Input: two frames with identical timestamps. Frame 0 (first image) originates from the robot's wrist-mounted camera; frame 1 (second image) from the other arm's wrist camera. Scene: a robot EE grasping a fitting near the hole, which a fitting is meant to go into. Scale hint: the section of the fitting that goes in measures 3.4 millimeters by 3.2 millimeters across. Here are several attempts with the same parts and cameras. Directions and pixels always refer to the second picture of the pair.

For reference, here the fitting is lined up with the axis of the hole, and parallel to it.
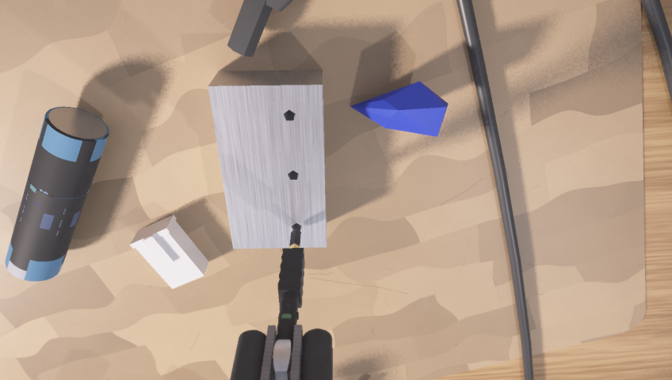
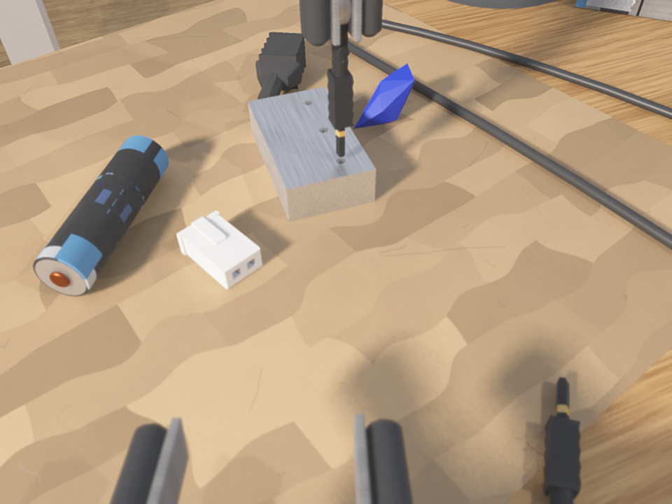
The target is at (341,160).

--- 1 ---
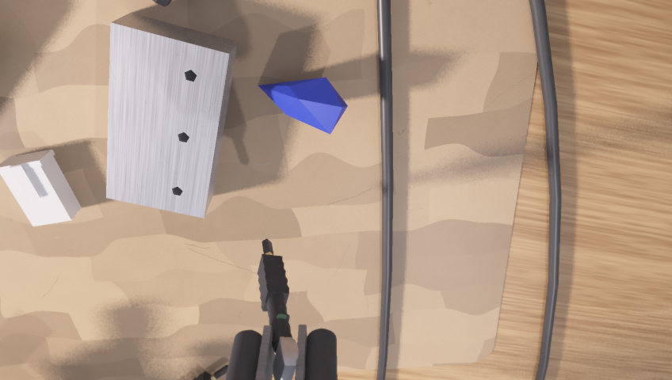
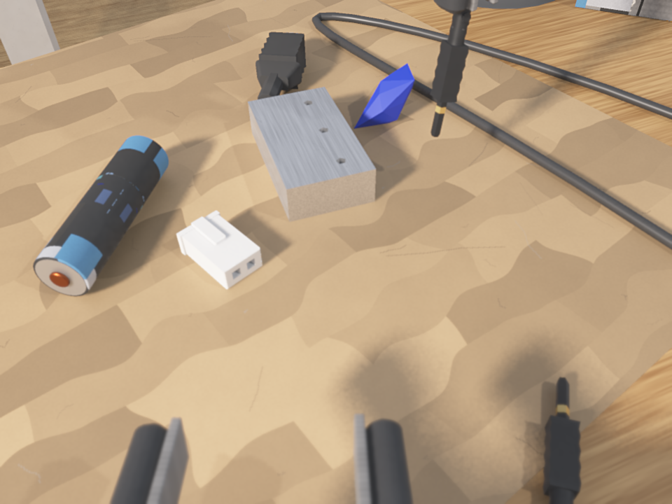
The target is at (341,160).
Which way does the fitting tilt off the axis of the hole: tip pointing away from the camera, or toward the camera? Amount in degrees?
10.5 deg toward

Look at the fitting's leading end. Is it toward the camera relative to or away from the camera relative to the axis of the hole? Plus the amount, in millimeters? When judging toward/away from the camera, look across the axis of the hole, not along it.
6.7 mm away

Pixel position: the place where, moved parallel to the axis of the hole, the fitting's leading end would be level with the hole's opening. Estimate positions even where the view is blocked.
(432,153)

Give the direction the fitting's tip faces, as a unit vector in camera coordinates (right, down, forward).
[-0.11, 0.80, 0.59]

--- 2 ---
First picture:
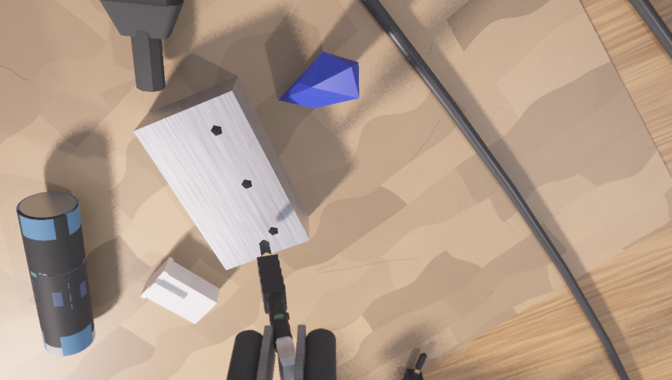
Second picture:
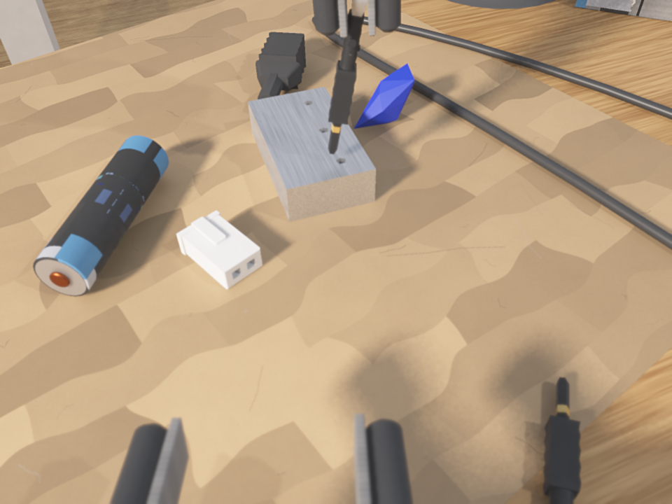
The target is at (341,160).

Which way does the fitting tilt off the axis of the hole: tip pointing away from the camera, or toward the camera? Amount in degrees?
3.3 deg toward

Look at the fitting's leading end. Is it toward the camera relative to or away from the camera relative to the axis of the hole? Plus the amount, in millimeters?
1.2 mm toward

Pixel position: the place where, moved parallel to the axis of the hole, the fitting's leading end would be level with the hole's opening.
(332,163)

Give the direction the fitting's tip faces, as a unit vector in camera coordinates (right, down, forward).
[-0.15, 0.73, 0.67]

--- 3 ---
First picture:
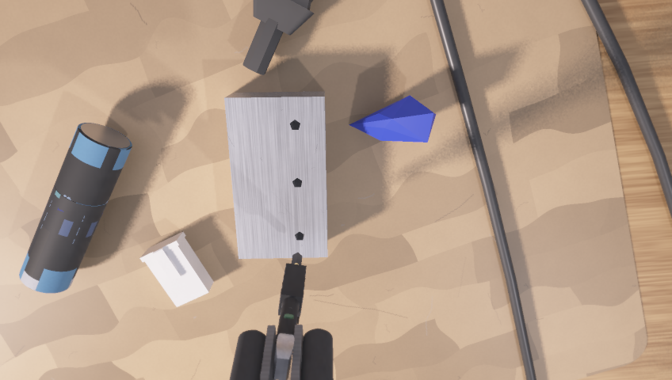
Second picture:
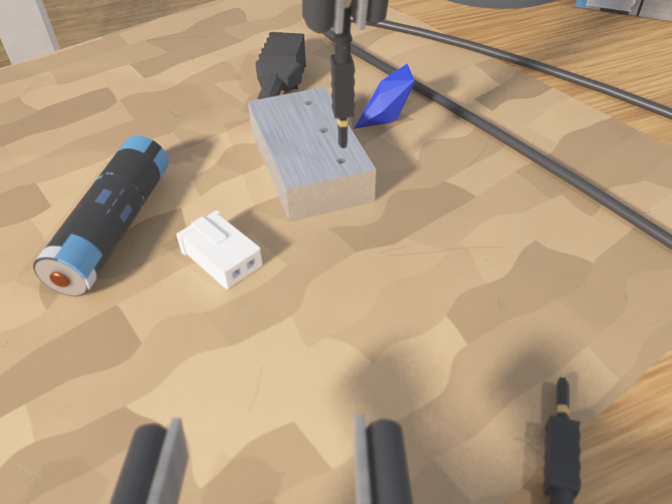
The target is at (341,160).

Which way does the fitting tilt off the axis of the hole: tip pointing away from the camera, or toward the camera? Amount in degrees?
0.1 deg toward

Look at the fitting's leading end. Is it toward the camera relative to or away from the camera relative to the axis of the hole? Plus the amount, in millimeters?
3.4 mm toward

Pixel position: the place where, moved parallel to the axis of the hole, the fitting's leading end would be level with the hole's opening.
(343,166)

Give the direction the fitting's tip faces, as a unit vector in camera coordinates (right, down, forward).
[0.01, 0.70, 0.72]
